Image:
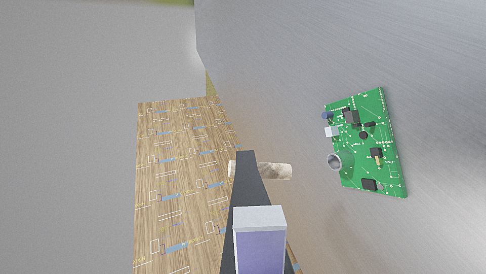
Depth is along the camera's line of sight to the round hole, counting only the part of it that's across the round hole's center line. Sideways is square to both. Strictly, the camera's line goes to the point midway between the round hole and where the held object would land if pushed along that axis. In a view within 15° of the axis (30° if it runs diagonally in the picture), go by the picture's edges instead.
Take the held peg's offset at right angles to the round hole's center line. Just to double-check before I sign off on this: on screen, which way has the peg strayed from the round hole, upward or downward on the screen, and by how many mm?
Upward, 2.7 mm

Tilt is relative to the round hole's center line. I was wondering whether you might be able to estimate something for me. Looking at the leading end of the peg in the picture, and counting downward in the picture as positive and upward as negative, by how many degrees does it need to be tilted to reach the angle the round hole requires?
-17°

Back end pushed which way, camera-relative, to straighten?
Toward the camera.
